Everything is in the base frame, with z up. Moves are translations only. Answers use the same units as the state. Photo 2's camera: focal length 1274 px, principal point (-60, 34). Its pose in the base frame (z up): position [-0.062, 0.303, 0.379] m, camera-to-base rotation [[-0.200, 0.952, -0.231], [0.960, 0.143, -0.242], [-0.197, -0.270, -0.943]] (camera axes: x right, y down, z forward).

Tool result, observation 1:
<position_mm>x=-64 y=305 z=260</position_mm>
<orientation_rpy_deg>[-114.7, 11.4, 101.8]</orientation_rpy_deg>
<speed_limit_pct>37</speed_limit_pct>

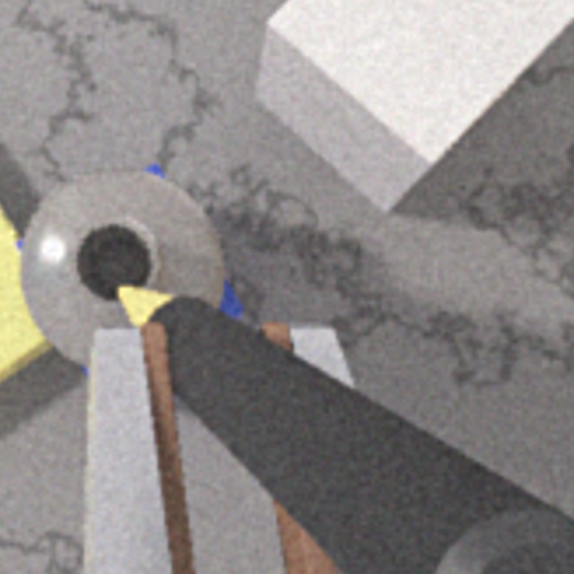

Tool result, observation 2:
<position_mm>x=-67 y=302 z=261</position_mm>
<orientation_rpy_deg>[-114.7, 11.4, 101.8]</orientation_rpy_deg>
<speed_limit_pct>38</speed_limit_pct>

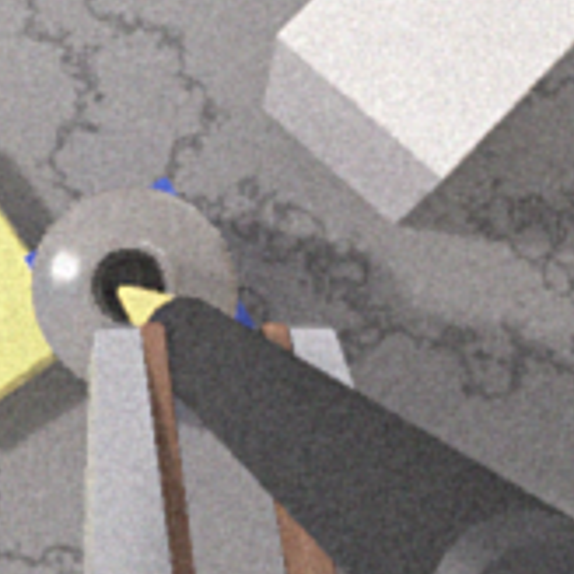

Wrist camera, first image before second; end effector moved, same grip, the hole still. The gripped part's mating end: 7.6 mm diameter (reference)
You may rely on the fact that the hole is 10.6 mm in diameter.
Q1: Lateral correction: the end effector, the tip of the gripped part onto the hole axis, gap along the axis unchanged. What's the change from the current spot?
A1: x=-1 y=0 z=0
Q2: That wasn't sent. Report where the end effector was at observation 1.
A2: x=-64 y=305 z=260
